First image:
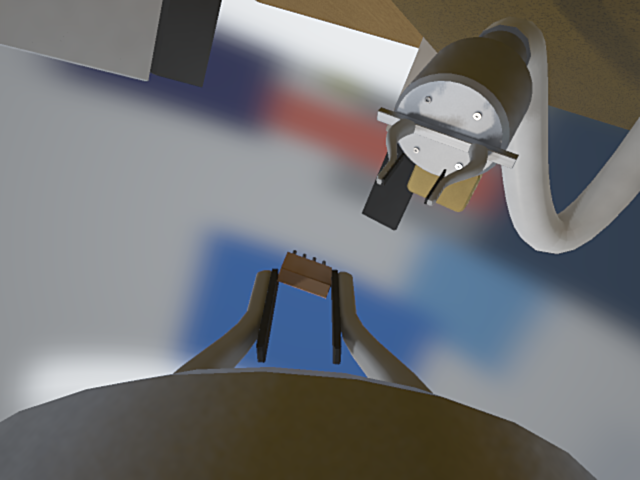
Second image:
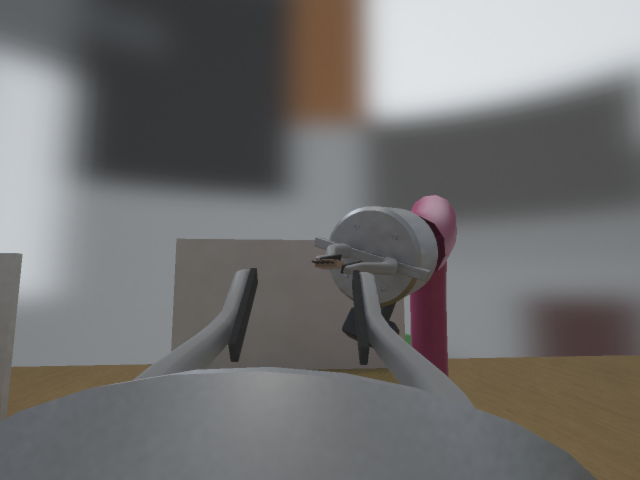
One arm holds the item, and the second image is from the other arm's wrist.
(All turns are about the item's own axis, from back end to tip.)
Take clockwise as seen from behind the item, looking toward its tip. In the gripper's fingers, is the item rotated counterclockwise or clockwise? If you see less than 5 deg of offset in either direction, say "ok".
clockwise

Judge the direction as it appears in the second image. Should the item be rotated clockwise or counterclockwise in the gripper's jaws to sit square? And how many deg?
clockwise, 19 deg

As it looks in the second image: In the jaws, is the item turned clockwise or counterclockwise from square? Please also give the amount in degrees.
counterclockwise, 19 deg

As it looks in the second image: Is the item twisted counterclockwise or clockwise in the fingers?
counterclockwise
